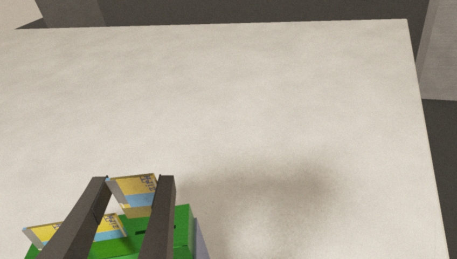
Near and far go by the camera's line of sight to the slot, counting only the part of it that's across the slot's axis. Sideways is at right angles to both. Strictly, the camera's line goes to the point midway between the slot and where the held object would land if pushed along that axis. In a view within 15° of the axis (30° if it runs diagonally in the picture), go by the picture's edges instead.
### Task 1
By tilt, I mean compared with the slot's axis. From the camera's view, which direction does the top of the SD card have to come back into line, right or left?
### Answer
Right

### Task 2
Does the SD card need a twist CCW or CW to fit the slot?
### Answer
It needs a 4.0° twist CCW.

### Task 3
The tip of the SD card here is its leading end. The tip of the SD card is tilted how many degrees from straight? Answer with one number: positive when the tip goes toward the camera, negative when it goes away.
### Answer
-3.7°

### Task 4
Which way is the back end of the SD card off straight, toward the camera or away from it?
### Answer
Toward the camera, by 3.7°.

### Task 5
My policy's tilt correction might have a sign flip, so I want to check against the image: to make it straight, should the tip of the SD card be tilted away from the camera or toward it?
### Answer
The tip should be tilted toward the camera.

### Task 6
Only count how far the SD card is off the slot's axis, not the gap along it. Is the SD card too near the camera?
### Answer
Yes

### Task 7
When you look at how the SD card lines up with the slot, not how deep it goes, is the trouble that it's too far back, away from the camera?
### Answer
No

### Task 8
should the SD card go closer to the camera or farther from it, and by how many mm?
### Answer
farther from the camera, 2.6 mm
